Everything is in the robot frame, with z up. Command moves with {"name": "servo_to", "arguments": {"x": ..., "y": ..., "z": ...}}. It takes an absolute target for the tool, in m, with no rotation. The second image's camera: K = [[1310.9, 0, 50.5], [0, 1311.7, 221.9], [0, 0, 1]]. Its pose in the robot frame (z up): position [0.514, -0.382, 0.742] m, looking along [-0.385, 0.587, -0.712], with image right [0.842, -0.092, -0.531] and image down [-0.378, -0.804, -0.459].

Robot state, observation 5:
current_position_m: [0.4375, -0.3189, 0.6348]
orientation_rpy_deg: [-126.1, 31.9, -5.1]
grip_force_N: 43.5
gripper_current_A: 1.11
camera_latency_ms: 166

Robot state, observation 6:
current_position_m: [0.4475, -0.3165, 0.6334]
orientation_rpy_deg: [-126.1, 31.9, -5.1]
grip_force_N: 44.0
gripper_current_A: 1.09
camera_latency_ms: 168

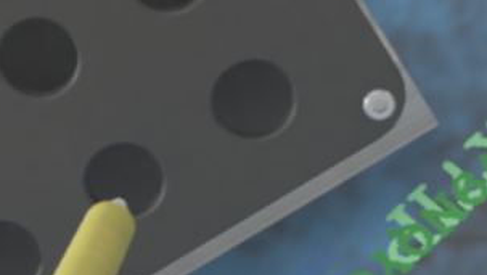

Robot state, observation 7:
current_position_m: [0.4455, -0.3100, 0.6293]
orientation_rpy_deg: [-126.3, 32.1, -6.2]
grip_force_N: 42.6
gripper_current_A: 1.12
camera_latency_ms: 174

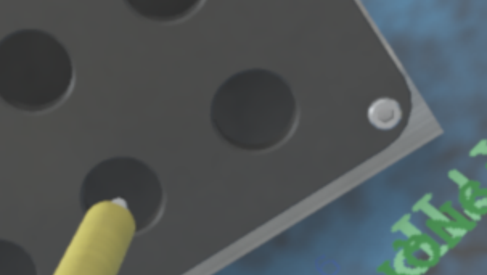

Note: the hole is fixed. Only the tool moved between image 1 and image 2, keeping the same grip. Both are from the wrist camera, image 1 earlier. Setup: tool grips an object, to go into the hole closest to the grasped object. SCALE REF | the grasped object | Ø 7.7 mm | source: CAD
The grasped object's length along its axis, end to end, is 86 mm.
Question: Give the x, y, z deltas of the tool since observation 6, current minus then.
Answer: [-0.0020, 0.0065, -0.0041]
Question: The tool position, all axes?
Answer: [0.4455, -0.3100, 0.6293]
